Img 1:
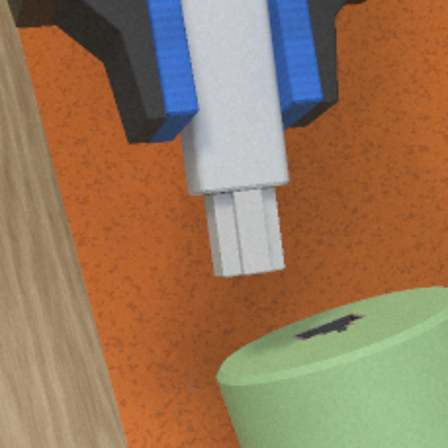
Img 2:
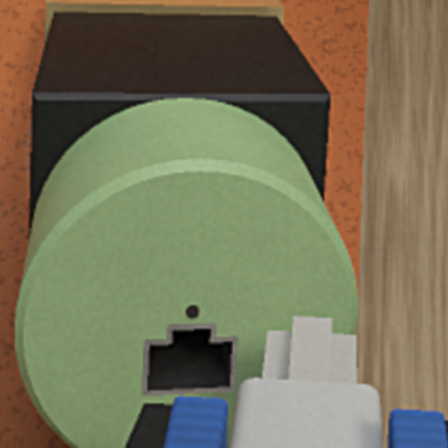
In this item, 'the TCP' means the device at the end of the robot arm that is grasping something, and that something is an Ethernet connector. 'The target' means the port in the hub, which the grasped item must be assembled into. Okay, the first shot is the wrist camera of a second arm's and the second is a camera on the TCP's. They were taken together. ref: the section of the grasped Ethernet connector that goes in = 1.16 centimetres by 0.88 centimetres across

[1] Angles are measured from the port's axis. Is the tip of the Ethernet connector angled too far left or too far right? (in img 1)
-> Too far left
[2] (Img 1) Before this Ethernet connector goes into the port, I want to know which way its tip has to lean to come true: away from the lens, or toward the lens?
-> Away from the lens
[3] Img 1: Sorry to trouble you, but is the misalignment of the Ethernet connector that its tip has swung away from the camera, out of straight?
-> No
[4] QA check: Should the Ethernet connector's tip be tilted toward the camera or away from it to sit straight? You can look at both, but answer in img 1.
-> The tip should be tilted 5° away from the camera.
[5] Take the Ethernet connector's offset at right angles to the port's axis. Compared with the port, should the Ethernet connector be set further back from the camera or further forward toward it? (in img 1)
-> Further back
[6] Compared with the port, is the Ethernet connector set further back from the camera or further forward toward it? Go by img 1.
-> Further forward
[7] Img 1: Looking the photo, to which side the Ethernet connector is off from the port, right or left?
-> Left
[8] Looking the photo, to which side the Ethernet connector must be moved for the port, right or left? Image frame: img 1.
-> Right
